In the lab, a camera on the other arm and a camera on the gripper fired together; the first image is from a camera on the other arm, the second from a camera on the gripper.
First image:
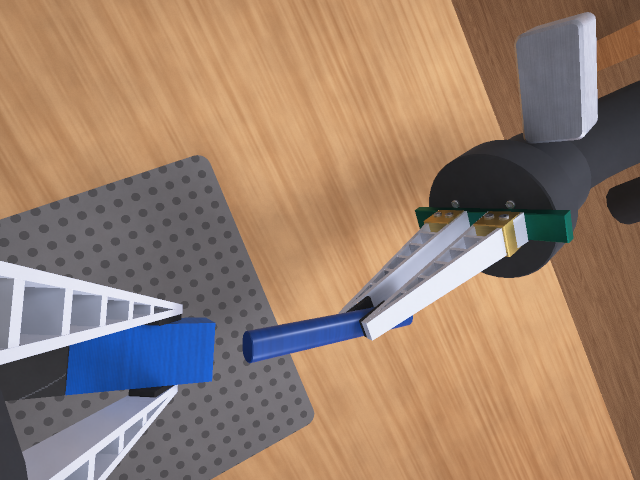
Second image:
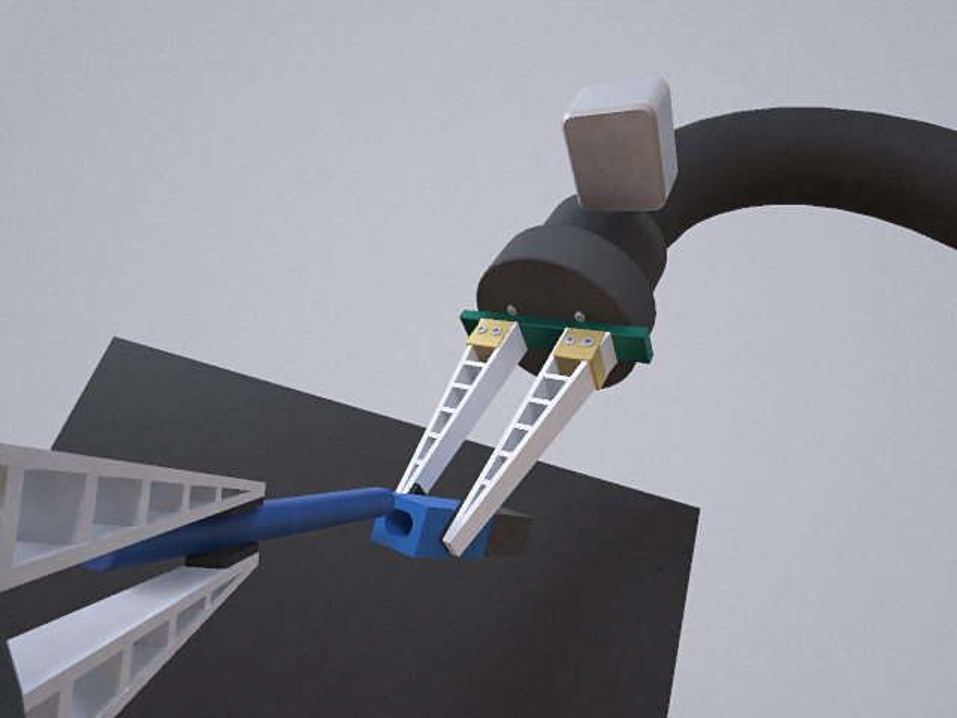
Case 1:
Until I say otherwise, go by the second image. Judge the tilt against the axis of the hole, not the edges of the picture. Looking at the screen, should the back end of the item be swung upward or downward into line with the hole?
upward

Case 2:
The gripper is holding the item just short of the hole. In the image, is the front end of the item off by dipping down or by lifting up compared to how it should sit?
up

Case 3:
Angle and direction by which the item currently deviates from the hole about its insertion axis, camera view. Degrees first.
8° counterclockwise

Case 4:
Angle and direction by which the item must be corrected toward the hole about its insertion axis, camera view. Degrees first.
8° clockwise

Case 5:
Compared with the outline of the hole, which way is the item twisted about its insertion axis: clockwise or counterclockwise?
It's twisted counterclockwise.

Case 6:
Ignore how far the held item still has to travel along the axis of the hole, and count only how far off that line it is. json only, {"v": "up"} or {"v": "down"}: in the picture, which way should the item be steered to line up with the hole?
{"v": "down"}

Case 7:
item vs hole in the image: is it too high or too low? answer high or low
high

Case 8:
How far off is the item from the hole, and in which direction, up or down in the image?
6 mm up

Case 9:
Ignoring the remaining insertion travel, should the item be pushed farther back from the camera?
Yes.

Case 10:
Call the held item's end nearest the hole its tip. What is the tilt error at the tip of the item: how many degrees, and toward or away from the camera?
5° away from the camera
